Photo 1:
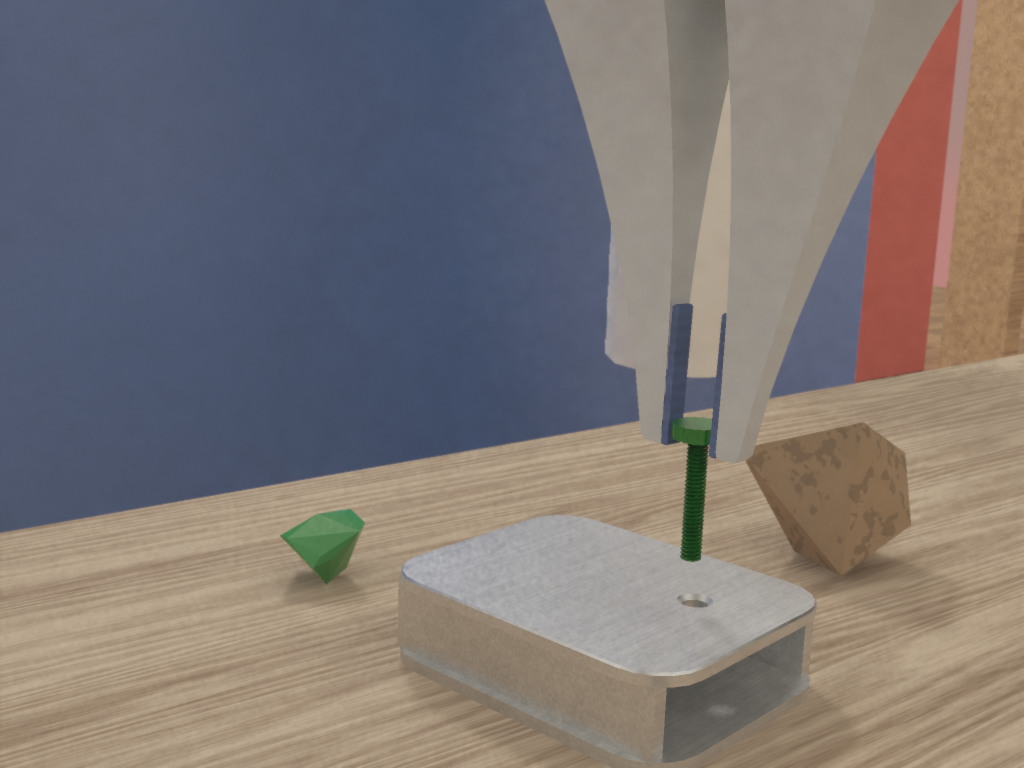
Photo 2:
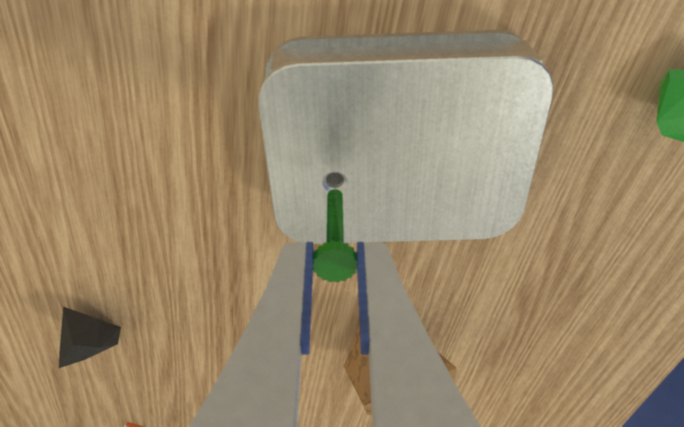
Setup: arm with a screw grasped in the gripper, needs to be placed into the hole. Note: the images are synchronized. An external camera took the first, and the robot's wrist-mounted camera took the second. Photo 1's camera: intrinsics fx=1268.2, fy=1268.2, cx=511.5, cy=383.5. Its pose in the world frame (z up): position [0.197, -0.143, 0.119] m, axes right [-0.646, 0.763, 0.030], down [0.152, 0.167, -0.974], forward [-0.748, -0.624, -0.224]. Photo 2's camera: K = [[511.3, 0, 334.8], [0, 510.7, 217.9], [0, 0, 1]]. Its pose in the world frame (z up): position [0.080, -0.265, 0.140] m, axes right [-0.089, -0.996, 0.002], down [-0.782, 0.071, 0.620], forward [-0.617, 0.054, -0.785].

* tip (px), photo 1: (690, 558)
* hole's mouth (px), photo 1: (695, 600)
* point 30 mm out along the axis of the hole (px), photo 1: (705, 446)
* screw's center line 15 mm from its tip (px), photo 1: (695, 480)
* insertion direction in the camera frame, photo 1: [-0.03, 0.97, 0.22]
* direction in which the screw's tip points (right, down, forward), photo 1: [-0.03, 0.97, 0.22]
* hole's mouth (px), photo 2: (334, 182)
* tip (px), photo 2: (334, 194)
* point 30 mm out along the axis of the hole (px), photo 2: (335, 259)
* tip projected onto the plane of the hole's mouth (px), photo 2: (334, 175)
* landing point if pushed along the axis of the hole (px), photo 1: (687, 603)
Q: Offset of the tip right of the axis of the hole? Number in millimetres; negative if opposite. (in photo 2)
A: 0.0
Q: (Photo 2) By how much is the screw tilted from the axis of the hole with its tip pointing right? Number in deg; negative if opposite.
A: 0
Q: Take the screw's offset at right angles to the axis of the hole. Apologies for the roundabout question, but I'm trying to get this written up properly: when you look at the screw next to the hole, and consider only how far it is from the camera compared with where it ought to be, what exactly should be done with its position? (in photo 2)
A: Move it farther from the camera
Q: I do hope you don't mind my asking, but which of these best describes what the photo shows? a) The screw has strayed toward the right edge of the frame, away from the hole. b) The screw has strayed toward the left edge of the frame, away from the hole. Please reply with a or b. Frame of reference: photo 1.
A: b
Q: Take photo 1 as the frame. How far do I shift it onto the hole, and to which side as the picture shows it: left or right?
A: 1.4 mm to the right
